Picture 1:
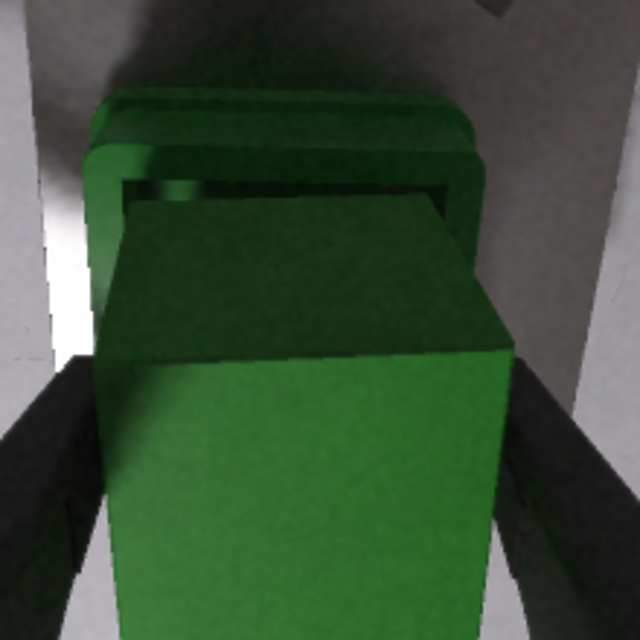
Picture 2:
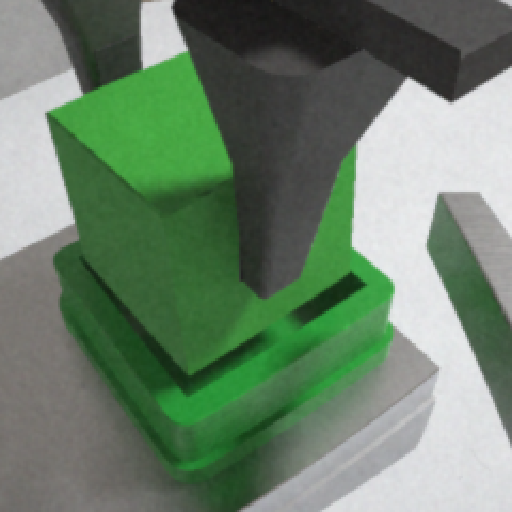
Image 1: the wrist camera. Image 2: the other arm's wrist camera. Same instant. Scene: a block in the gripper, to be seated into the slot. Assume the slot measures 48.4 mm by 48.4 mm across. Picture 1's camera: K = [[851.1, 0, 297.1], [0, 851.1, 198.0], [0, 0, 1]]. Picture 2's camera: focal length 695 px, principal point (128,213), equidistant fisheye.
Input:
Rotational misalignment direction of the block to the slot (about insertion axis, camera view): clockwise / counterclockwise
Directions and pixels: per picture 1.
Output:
counterclockwise
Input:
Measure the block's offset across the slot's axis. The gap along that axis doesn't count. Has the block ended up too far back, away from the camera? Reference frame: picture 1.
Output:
No
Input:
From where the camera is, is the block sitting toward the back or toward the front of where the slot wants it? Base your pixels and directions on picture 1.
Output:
front
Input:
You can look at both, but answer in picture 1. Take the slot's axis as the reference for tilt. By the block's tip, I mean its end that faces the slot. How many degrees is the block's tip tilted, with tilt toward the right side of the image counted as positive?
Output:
-3°
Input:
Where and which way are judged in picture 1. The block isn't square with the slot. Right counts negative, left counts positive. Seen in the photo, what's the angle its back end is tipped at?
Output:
-3°
